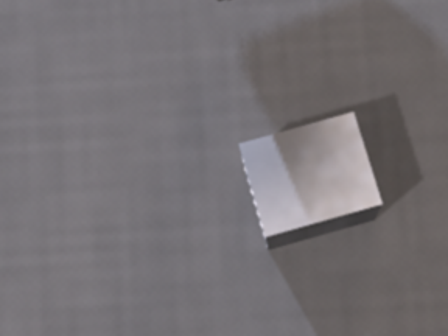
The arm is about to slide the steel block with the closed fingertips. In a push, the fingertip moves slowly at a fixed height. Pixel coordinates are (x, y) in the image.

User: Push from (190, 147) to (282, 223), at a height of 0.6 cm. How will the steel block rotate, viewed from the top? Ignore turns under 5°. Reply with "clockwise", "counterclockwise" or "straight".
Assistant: counterclockwise
